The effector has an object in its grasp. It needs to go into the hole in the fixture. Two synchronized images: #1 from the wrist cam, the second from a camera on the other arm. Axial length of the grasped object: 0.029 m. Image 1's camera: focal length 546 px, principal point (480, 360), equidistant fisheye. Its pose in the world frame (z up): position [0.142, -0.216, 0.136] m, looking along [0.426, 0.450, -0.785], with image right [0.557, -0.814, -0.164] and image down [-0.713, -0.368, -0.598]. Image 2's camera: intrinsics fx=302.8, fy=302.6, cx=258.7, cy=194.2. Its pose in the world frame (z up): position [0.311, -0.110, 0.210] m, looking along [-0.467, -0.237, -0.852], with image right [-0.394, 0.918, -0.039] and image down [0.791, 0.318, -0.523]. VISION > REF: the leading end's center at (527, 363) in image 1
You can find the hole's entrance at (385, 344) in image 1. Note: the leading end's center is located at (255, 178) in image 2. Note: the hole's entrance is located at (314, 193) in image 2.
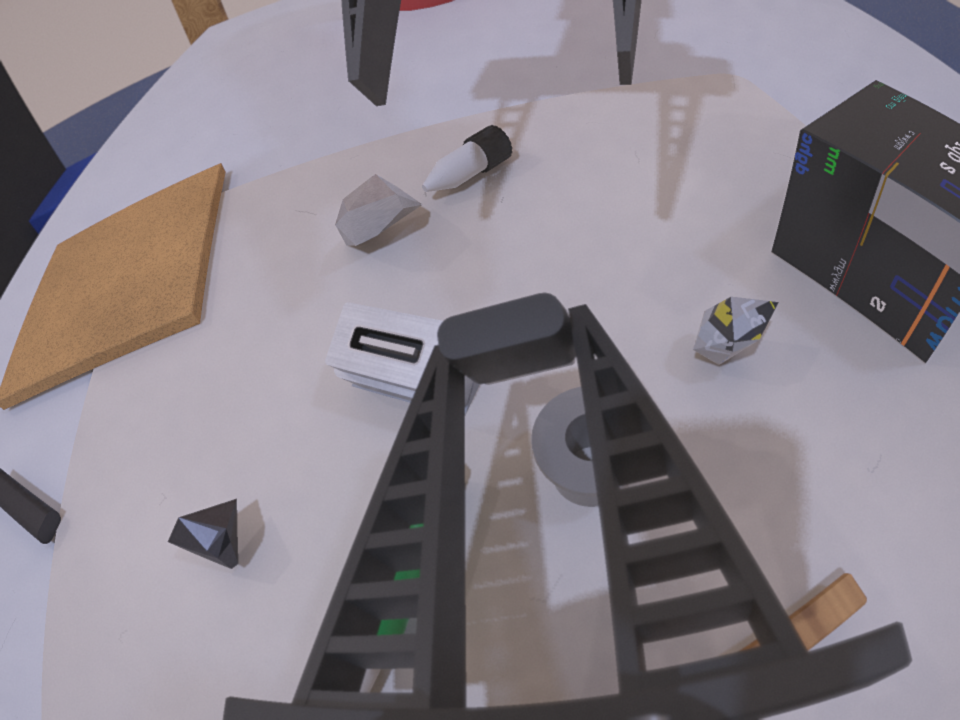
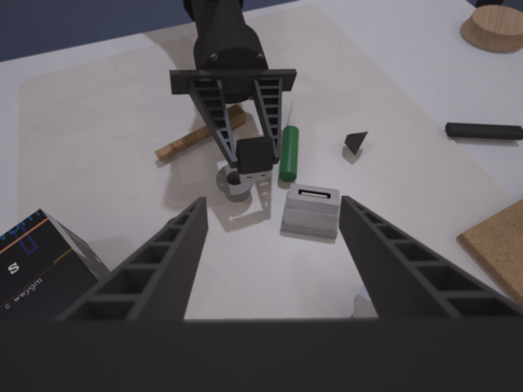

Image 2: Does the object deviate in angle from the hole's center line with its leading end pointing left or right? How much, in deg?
2° right
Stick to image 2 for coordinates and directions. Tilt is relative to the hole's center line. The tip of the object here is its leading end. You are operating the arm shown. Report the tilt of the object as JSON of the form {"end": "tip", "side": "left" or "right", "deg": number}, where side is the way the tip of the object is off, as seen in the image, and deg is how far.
{"end": "tip", "side": "right", "deg": 2}
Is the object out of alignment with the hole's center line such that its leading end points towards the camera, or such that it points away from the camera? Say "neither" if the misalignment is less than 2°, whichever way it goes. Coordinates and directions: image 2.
neither
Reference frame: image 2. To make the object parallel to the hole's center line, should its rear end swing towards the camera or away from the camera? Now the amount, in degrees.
0°
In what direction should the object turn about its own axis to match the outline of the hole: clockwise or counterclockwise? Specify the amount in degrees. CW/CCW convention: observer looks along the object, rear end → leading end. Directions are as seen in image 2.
27° clockwise
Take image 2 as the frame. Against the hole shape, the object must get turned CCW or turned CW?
CW
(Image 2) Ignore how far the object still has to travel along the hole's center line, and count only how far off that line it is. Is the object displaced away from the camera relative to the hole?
Yes
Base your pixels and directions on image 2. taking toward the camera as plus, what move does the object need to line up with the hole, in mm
+0.9 mm
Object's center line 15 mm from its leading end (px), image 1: (514, 346)
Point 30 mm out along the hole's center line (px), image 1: (327, 308)
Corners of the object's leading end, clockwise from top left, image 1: (480, 362), (570, 340), (576, 364), (484, 386)
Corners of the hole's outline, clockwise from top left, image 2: (298, 189), (330, 193), (330, 198), (297, 194)
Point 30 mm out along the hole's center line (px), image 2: (320, 156)
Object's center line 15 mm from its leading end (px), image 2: (255, 159)
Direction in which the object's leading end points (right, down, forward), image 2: [0.00, 0.81, 0.58]
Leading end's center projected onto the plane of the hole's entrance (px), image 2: (254, 187)
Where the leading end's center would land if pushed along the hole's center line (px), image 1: (534, 370)
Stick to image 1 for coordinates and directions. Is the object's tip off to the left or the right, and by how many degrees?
The left, 2°
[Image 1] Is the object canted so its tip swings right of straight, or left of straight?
Left
